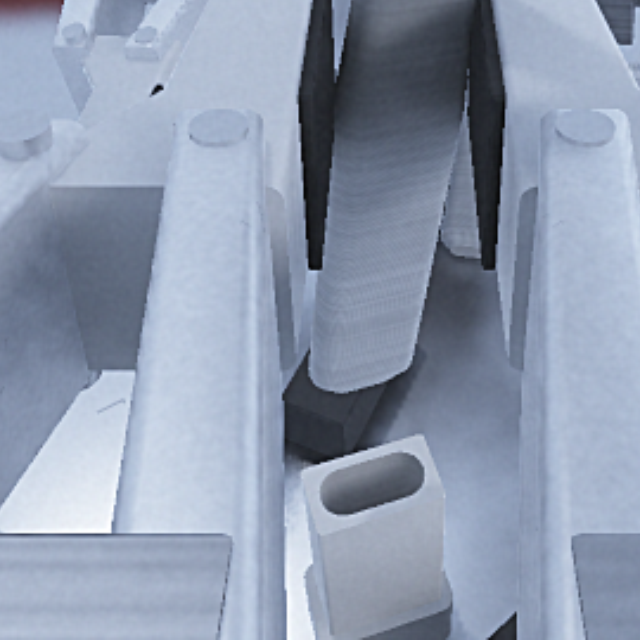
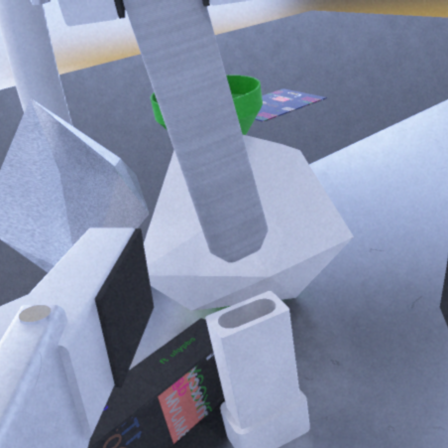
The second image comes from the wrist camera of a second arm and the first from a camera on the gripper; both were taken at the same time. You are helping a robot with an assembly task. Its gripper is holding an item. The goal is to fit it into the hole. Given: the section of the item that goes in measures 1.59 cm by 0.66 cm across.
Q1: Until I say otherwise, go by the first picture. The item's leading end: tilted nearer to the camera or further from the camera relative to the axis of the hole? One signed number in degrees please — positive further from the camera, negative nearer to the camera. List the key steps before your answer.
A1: Leading end at (359, 376)
50 mm back along its center line: (391, 155)
If it were straight, that would be at (344, 133)
The difference has a component of 22.4 px nearer to the camera
At about 5.74 px/mm, that's 22.4 / 5.74 = 3.9 mm
Its rear end leans asin(3.9 / 50) = 4° that way, so its leading end points further from the camera
Final answer: 4
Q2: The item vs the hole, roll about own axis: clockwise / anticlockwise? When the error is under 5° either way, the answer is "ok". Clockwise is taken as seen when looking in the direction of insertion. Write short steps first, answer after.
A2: Across its leading end, its midline runs from (329, 384) to (388, 368)
Matched to the hole, that would run from (328, 383) to (388, 369)
So it's rolled about 2° anticlockwise
Final answer: ok
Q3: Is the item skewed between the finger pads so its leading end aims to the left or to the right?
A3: Left
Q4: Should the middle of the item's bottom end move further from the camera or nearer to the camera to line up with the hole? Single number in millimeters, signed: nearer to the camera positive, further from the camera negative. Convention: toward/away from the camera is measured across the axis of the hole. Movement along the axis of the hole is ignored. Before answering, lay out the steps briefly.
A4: The first picture: leading end at (359, 376), hole at (372, 483)
The second picture: leading end at (243, 253), hole at (247, 313)
Let g be the gap along the axis, d the offset away from the first picture's camera, and s the offset to the right in the first picture
s ≈ -1.1 mm
In the first picture it looks 15.2 mm out along the axis: 0.49 g + 0.87 d + 0.01 s = 15.2
In the second picture it looks 14.7 mm out along the axis: 0.81 g - 0.59 d - 0.06 s = 14.7
Solving: g = 21.8 mm, d = 5.2 mm
Final answer: 5.2
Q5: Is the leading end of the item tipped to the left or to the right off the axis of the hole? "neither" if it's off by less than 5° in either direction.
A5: Left
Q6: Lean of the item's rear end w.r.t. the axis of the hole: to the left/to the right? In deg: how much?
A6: Right, 6°
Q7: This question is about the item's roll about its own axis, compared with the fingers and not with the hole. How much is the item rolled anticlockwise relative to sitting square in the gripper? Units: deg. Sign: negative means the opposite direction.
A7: 20
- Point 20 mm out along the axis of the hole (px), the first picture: (368, 412)
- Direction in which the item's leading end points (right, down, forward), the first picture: [-0.10, 0.71, 0.69]
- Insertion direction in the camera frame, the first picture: [0.01, 0.76, 0.64]
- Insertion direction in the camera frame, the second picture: [0.09, 0.82, 0.57]
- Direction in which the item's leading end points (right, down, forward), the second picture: [0.22, 0.82, 0.52]
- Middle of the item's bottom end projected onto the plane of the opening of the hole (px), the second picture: (255, 322)
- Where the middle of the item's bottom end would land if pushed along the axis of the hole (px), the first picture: (363, 454)
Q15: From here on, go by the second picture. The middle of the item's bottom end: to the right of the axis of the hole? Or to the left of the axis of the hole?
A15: Right
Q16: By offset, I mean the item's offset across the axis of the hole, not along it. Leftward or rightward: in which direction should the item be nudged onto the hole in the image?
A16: Leftward
